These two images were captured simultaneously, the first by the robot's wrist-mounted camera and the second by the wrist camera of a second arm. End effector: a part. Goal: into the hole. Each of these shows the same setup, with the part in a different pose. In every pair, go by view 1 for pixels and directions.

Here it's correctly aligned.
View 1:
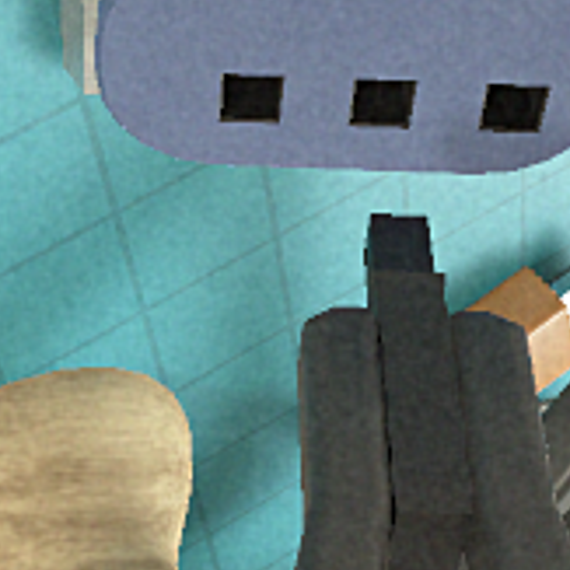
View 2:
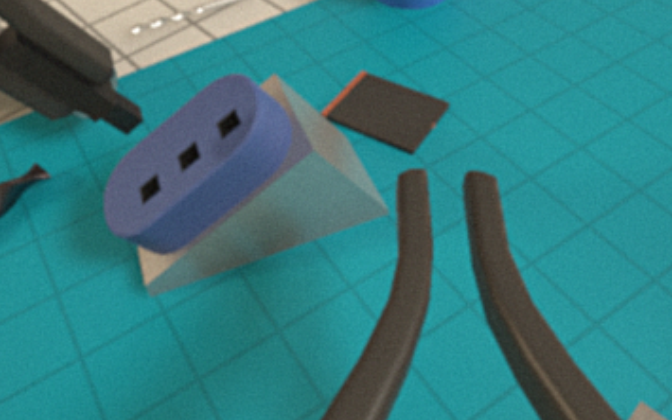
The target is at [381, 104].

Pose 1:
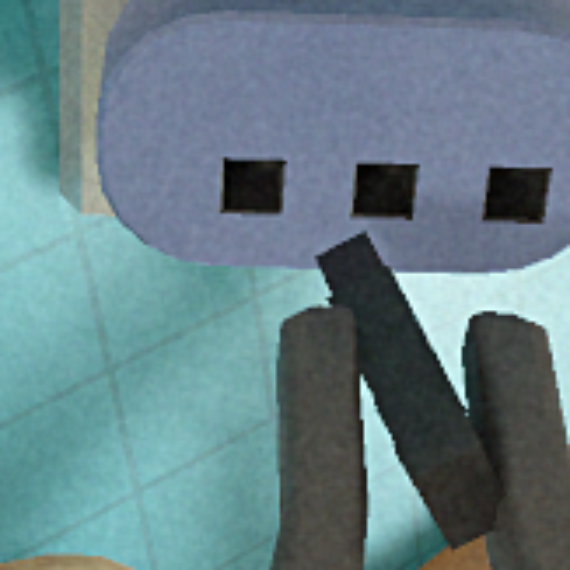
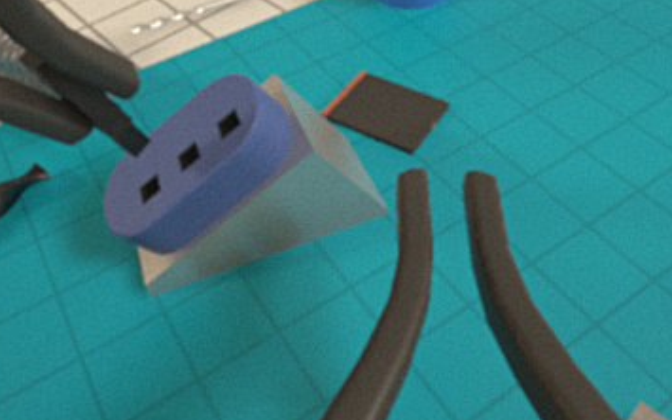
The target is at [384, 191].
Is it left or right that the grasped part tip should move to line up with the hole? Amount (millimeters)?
4.1 mm right

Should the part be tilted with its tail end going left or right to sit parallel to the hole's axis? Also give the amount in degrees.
10° left

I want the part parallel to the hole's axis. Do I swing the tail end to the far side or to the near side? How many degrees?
3° to the near side
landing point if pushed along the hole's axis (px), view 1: [339, 195]
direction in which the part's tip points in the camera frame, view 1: [-0.16, -0.48, 0.87]

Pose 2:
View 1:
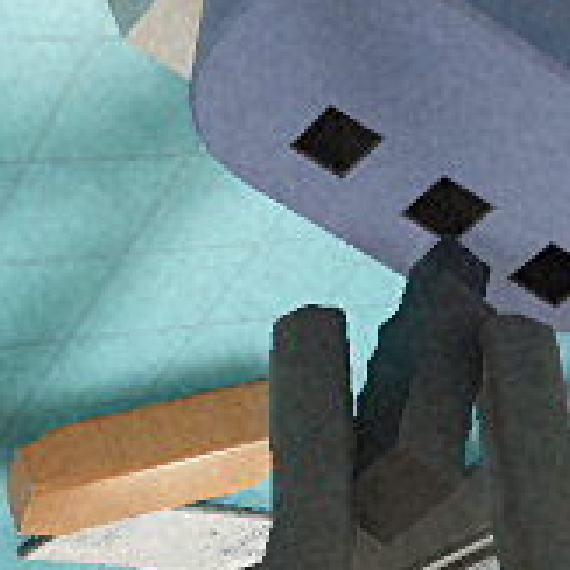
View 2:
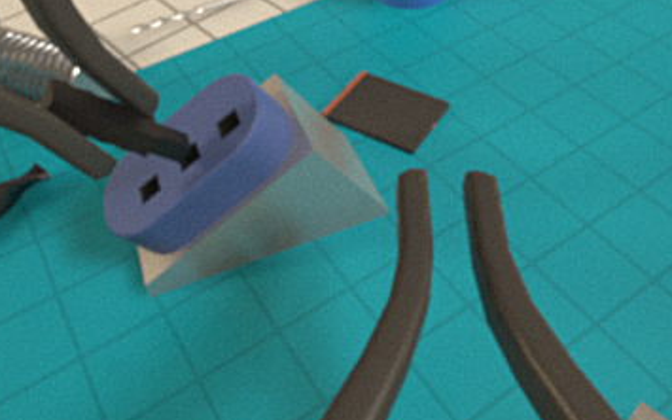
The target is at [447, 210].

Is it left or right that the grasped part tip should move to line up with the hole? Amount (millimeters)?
0.1 mm left

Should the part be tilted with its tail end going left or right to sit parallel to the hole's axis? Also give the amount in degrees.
9° right

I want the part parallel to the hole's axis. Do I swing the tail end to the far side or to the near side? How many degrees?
12° to the far side
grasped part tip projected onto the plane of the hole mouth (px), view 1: [449, 233]
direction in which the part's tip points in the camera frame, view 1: [0.29, -0.46, 0.84]

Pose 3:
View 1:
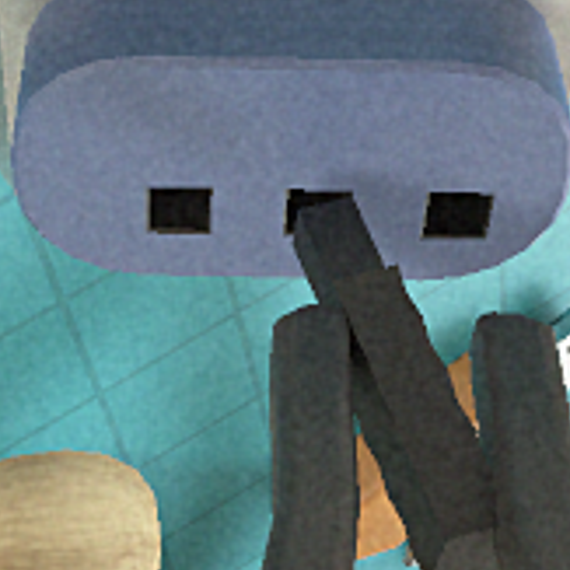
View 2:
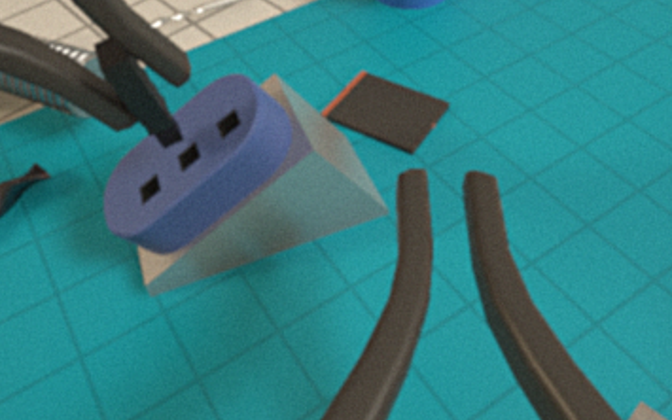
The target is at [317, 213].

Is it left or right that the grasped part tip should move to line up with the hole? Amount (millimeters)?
0.3 mm left

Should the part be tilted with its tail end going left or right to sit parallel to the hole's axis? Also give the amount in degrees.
18° left

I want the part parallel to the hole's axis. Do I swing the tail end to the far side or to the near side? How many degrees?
12° to the near side
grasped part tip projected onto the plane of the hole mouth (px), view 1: [319, 182]
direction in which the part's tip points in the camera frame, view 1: [-0.30, -0.77, 0.57]

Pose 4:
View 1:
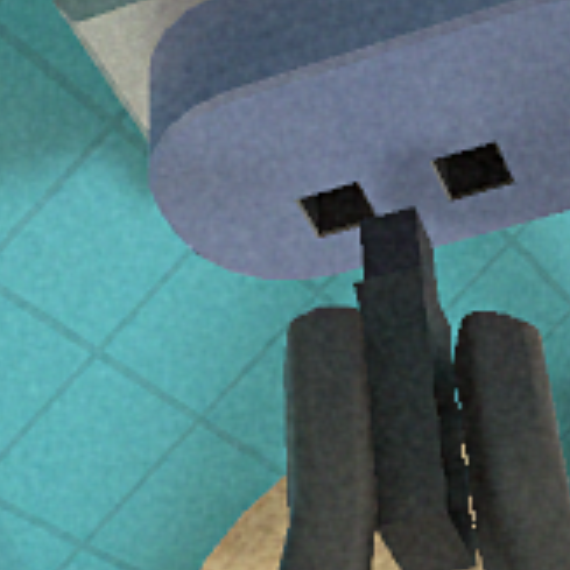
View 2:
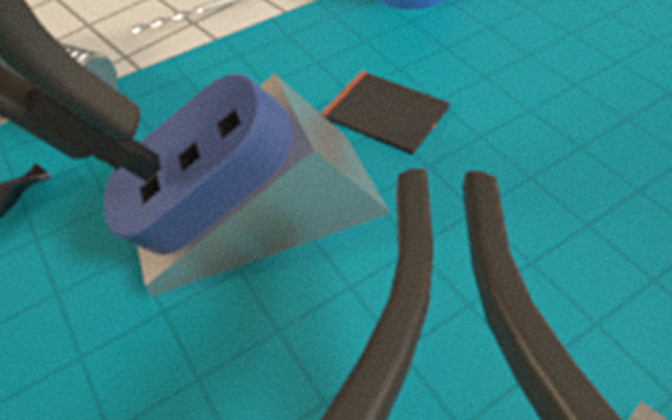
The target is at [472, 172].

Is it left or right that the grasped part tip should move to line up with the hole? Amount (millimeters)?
7.1 mm right

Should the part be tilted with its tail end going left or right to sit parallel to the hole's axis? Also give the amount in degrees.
1° right

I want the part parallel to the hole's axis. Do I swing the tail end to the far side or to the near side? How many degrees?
4° to the far side
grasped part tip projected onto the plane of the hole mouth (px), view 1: [391, 195]
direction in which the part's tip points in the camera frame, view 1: [0.04, -0.70, 0.71]
